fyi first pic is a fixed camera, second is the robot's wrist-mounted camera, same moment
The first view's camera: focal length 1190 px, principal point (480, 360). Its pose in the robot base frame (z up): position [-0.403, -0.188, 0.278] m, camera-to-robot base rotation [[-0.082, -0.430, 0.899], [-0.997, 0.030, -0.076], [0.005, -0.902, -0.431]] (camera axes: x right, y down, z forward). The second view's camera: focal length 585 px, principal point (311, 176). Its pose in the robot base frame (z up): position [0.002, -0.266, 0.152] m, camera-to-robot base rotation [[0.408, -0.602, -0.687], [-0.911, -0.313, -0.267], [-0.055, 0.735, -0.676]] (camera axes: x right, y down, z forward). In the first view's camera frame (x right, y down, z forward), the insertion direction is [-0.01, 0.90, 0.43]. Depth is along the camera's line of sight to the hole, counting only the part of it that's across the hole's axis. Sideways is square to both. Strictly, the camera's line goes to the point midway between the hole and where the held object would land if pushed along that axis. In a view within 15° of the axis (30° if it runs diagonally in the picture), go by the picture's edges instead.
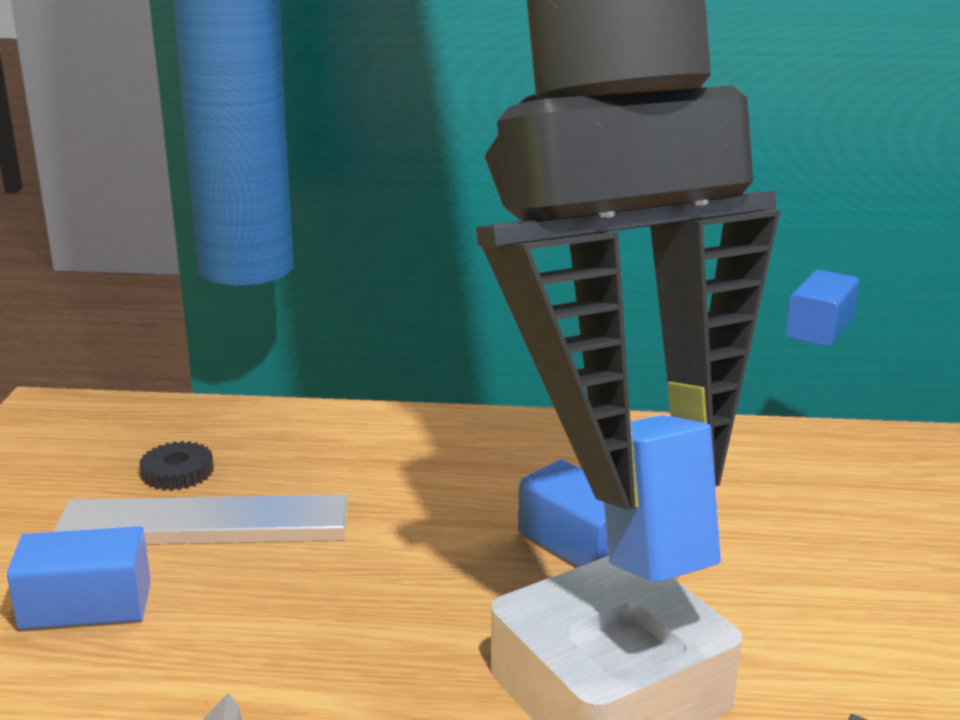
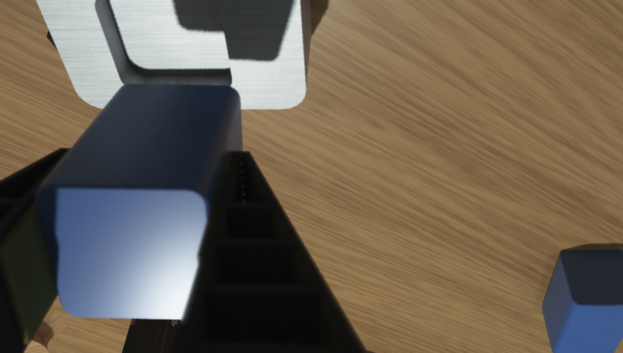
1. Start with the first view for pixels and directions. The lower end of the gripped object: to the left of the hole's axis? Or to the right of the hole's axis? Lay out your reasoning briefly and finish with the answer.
Tip at (664, 563), hole at (625, 639)
Gap along the axis ≈ 29.6 mm
Pushed straight in, it lands at (658, 638)
Its miss has a component of 32.3 px to the right
Scale that way ≈ 3.09 px/mm
Offset = 32.3 / 3.09 = 10.5 mm
So: Right
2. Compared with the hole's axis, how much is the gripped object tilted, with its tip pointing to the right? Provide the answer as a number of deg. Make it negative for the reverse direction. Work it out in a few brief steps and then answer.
Tip at (664, 563)
30 mm back along its center line: (656, 471)
If it were straight, that would be at (671, 482)
The difference has a component of 15.6 px to the left
At about 3.27 px/mm, that's 15.6 / 3.27 = 4.8 mm
Its tail end leans asin(4.8 / 30) = 9° that way, so its tip points to the right
So: 9
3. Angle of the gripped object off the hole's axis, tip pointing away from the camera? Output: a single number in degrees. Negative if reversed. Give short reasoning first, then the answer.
If it were straight, the gripped object would be seen about 55° from end-on
It's seen about 71° from end-on
Its tail end leans 71 - 55 = 16° further from the camera, so its tip points nearer to the camera
So: -16
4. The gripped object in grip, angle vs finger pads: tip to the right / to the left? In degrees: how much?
0°
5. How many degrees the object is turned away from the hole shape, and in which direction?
3° clockwise
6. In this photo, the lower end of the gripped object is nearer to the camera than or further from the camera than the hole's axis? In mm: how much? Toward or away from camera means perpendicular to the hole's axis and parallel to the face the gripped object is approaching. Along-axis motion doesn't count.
Further, 2.5 mm
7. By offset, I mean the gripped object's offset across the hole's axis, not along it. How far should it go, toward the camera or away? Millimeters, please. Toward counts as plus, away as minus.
+2.5 mm
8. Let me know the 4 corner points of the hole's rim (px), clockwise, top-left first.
(559, 629), (633, 599), (693, 649), (616, 683)
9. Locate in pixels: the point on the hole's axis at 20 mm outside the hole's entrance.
(629, 589)
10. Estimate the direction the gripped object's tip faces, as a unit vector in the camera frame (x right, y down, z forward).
[0.11, 0.98, 0.14]
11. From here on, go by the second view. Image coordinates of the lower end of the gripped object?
(183, 139)
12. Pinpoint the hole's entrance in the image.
(166, 45)
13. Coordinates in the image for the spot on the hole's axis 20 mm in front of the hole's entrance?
(147, 95)
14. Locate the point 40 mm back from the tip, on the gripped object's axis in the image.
(137, 242)
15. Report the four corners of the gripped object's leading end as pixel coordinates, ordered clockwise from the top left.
(118, 84), (238, 87), (242, 189), (134, 187)
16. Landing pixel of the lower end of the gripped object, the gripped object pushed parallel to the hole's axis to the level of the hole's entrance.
(206, 61)
